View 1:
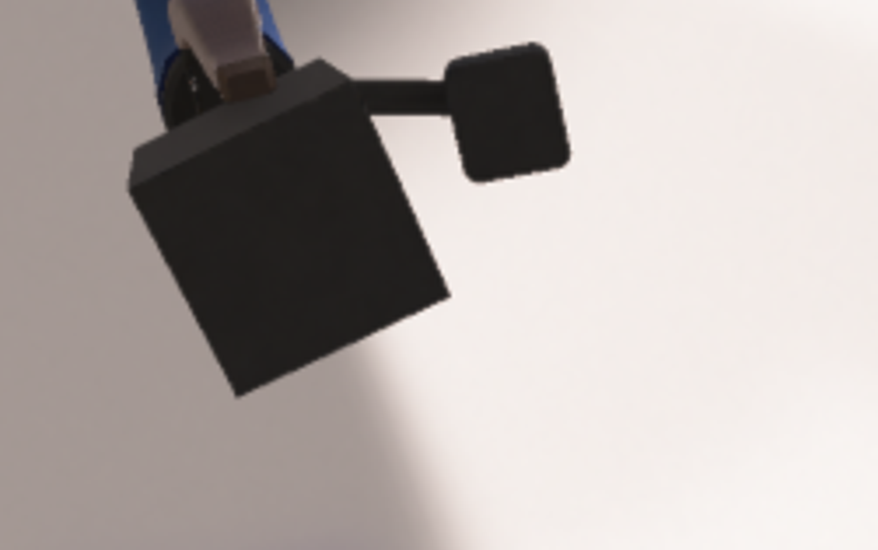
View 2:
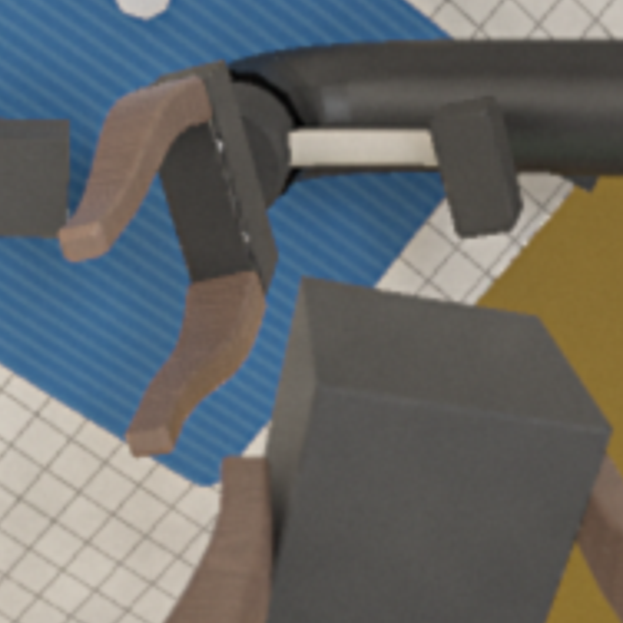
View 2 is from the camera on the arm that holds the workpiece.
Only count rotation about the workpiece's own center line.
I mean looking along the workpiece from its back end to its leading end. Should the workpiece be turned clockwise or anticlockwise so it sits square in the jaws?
anticlockwise
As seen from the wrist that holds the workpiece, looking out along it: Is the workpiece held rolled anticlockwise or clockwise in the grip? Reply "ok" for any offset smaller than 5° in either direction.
clockwise
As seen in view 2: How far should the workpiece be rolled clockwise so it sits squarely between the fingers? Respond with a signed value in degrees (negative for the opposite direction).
-11.8
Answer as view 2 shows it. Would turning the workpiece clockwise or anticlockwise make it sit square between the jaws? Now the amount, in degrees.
anticlockwise, 11.8°
